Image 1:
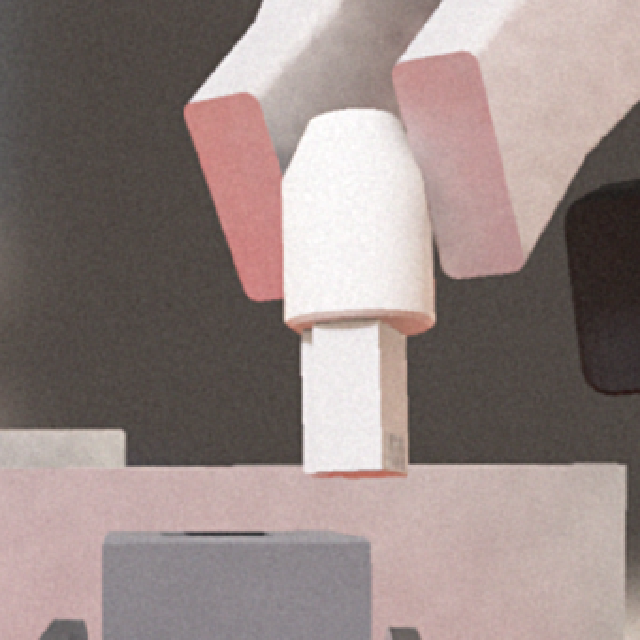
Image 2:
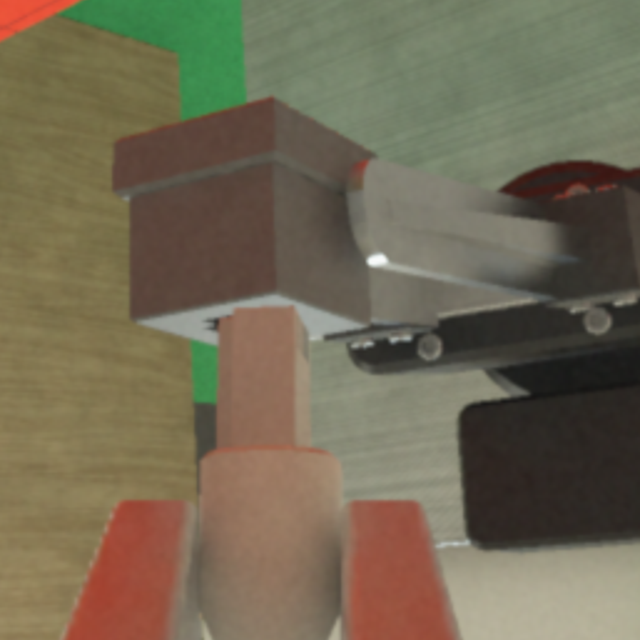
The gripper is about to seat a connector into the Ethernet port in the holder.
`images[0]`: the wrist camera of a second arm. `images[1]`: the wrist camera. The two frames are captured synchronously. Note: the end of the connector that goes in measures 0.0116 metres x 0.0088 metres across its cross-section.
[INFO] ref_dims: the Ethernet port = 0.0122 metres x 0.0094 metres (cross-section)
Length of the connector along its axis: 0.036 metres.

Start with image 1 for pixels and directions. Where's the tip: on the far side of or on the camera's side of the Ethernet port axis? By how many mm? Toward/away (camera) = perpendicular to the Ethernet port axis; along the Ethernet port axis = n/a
Far side, 20.4 mm

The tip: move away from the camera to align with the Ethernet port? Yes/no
No

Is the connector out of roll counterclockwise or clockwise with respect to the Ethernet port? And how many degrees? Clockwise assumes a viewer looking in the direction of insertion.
Clockwise, 24°

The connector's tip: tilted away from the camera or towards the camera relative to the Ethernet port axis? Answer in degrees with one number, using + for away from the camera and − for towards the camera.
-3

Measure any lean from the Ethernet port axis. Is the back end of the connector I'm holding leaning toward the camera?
No.

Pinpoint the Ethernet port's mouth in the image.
(227, 533)

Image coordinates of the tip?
(363, 475)

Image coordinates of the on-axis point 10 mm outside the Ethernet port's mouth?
(227, 419)

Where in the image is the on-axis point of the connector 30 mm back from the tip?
(357, 183)

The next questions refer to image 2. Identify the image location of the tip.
(273, 320)

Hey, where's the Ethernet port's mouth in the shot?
(253, 324)

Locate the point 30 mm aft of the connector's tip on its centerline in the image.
(271, 606)

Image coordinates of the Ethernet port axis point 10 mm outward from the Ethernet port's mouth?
(255, 403)

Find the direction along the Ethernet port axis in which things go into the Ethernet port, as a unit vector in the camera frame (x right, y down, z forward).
[-0.04, -0.96, 0.29]

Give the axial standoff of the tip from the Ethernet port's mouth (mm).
5.3 mm

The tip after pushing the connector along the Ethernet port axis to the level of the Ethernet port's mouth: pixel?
(271, 273)

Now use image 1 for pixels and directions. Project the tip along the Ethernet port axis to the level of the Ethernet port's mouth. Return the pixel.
(364, 527)
